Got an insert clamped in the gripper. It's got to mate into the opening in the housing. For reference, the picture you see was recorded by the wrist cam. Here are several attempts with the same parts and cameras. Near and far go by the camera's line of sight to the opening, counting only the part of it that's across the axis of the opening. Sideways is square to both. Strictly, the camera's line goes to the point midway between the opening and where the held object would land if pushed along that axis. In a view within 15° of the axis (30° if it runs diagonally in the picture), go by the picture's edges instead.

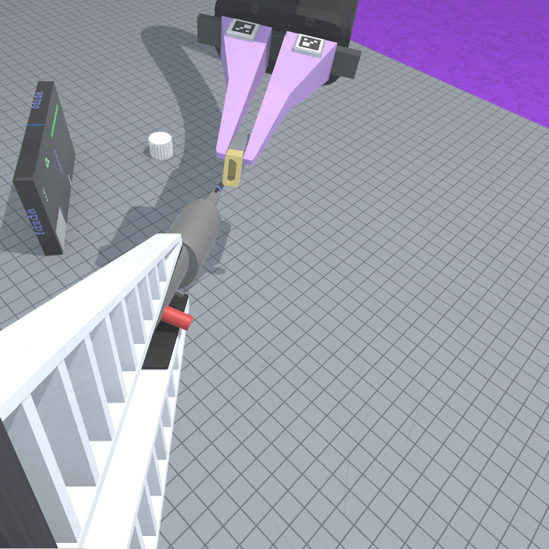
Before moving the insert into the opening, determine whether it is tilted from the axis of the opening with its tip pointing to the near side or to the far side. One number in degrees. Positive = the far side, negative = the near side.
-4.4
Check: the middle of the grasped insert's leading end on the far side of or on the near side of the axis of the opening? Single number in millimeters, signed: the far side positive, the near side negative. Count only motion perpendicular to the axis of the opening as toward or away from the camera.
4.7
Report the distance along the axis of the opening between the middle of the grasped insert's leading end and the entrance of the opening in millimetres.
16.3 mm

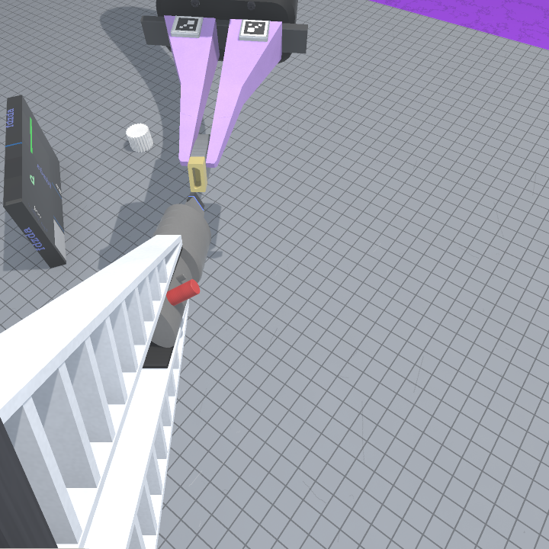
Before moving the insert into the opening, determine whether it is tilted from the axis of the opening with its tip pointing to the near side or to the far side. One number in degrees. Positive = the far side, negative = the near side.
6.8
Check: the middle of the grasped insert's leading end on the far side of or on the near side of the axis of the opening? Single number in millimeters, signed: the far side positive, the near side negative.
-1.9
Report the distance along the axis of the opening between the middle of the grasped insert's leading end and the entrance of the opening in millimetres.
23.6 mm
